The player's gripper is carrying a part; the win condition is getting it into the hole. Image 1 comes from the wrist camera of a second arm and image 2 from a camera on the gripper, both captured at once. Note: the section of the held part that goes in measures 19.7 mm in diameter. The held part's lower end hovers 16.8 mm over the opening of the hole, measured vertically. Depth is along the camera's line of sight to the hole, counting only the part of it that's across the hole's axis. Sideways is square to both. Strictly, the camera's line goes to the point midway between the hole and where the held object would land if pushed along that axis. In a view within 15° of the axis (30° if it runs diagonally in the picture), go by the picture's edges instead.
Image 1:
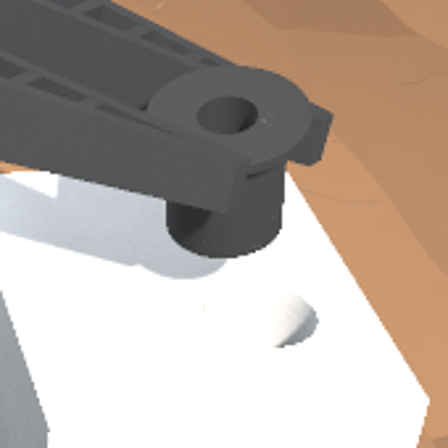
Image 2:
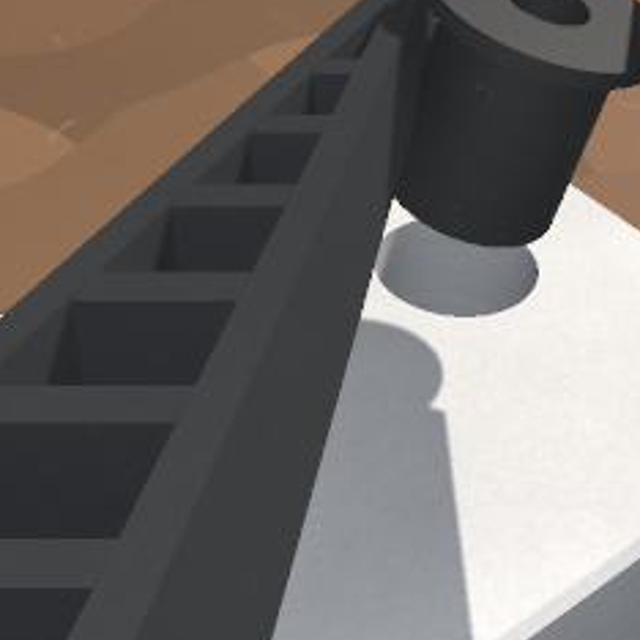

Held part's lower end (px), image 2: (469, 188)
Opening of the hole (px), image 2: (456, 264)
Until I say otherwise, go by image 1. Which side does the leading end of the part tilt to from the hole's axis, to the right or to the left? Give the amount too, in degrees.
Right, 5°
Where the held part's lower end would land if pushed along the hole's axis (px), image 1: (211, 296)
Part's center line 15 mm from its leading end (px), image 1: (225, 156)
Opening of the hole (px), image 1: (260, 314)
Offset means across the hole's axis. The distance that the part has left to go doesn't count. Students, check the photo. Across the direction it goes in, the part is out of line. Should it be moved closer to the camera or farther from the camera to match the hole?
Closer
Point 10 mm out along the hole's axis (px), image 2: (467, 193)
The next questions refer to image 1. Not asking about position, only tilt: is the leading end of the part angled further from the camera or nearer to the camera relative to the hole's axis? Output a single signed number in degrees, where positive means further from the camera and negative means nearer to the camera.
11
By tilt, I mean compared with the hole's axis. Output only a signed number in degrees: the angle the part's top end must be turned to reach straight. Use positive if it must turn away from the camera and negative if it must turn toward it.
11
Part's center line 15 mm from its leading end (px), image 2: (516, 75)
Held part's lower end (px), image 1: (223, 220)
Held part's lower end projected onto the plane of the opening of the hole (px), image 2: (450, 314)
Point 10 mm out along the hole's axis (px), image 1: (268, 269)
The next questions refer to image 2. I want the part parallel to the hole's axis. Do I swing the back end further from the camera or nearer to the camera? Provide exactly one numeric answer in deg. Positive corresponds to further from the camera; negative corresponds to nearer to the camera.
1
